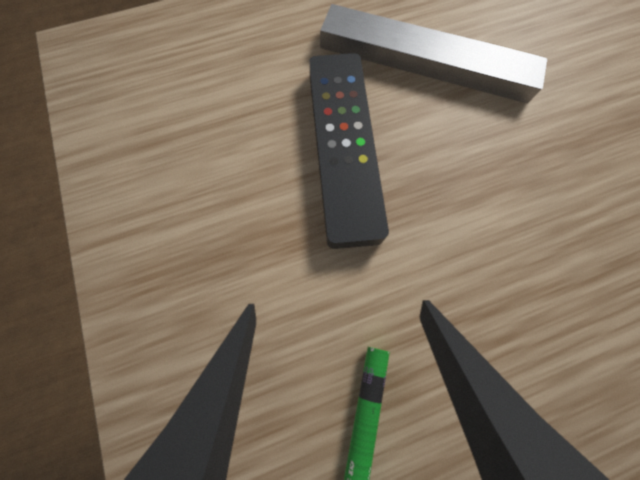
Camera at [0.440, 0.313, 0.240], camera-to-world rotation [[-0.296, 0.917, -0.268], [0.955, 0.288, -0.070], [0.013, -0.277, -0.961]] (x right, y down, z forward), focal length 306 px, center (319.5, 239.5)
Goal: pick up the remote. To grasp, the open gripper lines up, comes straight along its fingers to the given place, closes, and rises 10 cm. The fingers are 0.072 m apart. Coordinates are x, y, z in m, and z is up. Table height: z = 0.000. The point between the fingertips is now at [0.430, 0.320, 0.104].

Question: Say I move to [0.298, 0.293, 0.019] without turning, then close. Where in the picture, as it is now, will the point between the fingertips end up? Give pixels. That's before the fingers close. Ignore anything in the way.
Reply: [344, 148]

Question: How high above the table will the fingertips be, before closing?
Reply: 0.019 m

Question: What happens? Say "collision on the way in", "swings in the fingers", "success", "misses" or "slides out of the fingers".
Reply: success
